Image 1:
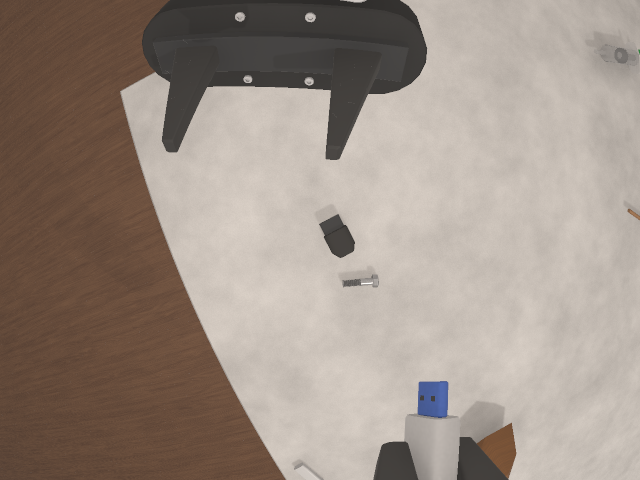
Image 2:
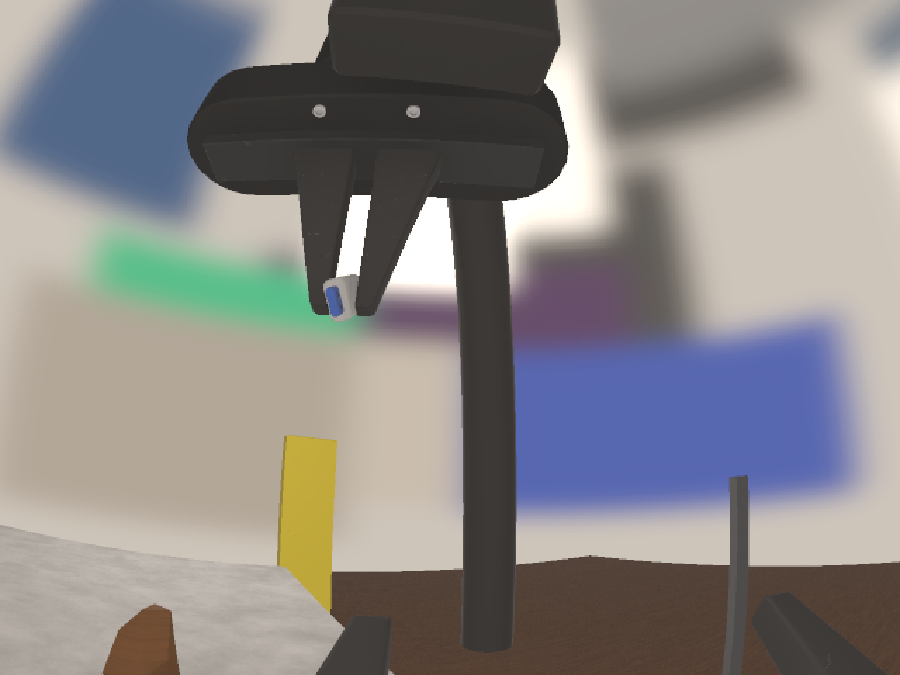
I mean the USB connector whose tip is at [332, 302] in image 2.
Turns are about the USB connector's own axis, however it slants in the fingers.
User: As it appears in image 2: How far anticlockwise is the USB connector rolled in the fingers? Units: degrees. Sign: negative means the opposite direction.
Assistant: 16
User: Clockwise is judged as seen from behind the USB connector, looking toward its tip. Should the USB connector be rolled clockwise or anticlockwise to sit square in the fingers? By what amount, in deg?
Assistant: Anticlockwise, 16°
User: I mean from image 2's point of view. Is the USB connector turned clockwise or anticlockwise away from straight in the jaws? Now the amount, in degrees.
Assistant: Anticlockwise, 16°
